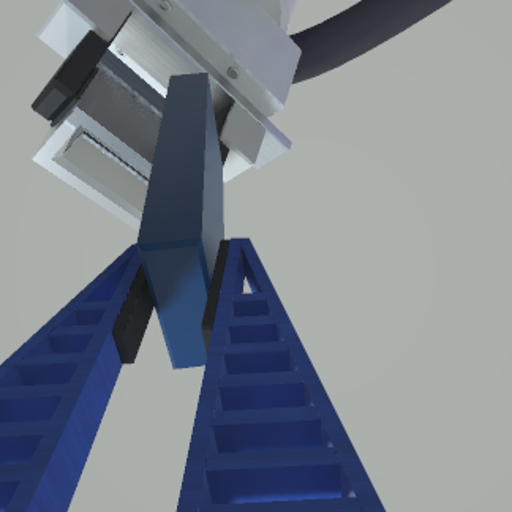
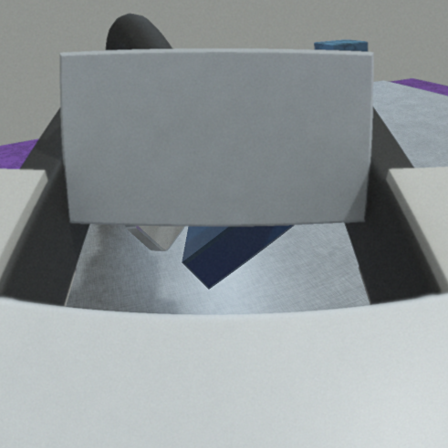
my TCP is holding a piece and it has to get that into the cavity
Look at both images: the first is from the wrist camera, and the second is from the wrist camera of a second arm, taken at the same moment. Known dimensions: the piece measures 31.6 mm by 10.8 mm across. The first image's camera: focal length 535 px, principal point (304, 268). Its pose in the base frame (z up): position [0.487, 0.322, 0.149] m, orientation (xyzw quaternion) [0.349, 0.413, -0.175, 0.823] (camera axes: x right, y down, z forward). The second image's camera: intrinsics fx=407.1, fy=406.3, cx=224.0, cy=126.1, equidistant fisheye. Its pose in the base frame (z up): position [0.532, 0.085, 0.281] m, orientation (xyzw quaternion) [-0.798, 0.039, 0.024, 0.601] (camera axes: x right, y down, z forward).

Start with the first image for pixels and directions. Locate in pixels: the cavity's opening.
(116, 179)
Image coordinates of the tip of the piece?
(198, 124)
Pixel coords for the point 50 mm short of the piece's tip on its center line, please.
(192, 211)
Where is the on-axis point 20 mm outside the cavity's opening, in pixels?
(106, 212)
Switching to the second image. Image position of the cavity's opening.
(216, 116)
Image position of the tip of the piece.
(242, 243)
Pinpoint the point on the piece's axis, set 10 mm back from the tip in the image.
(239, 228)
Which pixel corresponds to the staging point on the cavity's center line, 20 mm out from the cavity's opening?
(216, 109)
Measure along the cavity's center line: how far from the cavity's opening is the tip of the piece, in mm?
0.1 mm
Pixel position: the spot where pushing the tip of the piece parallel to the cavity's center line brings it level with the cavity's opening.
(242, 243)
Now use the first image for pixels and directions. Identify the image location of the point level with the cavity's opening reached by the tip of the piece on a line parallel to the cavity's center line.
(198, 124)
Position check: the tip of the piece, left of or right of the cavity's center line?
right
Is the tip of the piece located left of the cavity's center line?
no
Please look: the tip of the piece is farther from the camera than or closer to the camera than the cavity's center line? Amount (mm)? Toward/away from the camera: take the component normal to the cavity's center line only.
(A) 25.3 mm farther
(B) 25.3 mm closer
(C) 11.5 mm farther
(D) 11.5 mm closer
B
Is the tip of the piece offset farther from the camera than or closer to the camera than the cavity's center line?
closer
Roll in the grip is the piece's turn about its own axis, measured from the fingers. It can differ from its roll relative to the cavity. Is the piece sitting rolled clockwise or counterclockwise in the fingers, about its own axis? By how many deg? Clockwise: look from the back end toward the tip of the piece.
0 deg
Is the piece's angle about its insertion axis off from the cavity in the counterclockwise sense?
No.
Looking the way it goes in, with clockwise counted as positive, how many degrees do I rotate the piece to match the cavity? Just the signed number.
-40
